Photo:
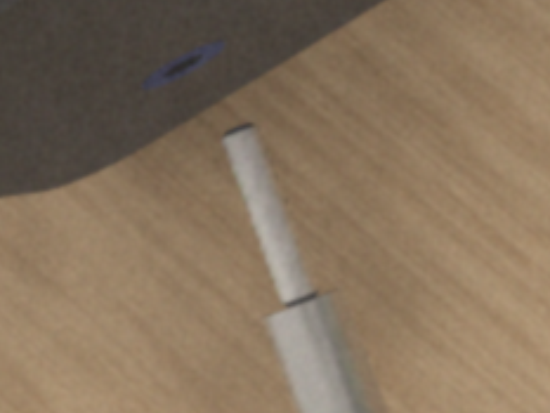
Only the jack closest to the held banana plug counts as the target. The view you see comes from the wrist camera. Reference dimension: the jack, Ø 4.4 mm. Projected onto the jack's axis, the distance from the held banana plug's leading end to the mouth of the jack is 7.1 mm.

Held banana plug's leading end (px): (238, 127)
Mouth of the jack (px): (183, 65)
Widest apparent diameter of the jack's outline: 46 px
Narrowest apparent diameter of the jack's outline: 9 px
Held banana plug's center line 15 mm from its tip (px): (291, 272)
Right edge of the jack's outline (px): (203, 54)
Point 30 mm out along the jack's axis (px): (336, 345)
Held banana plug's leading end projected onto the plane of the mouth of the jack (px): (204, 65)

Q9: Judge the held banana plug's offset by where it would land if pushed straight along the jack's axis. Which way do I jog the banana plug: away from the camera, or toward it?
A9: toward

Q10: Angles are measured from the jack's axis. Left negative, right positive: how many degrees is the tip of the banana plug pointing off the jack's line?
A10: 8°

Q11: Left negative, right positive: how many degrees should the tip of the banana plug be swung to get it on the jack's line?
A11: -8°

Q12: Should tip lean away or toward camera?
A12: away

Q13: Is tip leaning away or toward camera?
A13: toward
